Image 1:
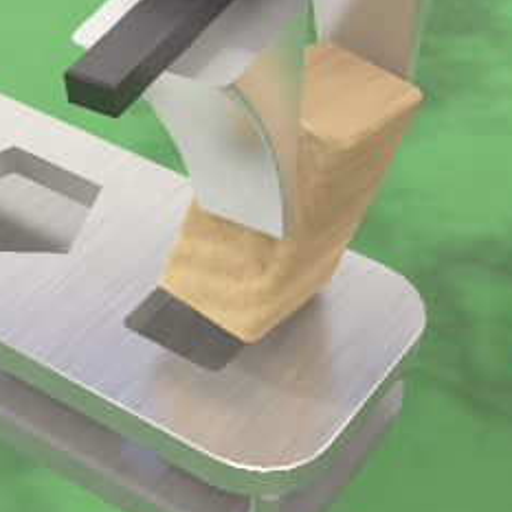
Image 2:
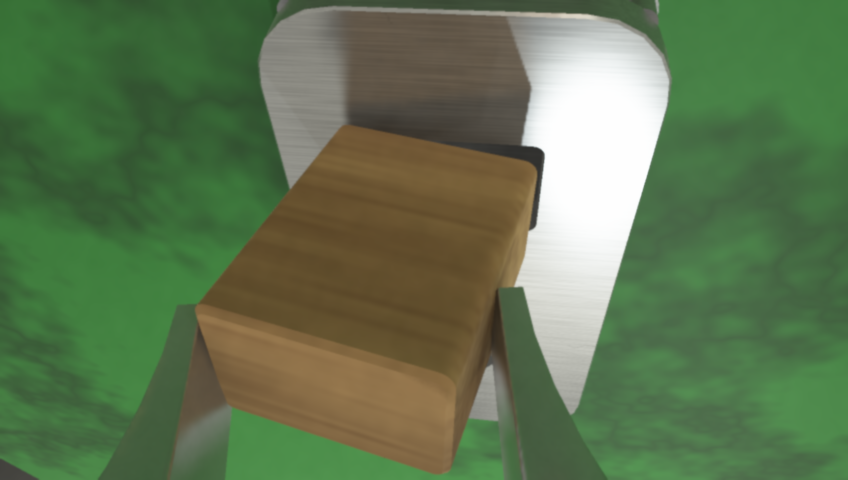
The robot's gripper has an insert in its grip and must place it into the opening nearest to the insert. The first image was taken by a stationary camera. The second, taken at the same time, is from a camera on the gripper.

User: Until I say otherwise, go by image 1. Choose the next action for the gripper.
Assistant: Swing the insert's tail end 12° left and 7° to the near side, pivoting on its leading end. Move the insert 0.0050 m left and 0.0009 m to the far side. Then push it straight in.
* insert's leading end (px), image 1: (244, 283)
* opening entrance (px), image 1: (214, 301)
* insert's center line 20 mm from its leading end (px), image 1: (283, 198)
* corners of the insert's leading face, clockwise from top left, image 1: (158, 286), (242, 229), (326, 281), (247, 344)
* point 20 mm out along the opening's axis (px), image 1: (227, 221)
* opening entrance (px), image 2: (446, 186)
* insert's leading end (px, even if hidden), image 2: (434, 192)
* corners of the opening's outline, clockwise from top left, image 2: (347, 135), (546, 146), (535, 232), (362, 220)
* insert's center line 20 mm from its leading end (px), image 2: (391, 271)
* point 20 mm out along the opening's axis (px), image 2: (433, 274)
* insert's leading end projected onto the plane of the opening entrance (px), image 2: (439, 166)
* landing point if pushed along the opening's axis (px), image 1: (240, 308)
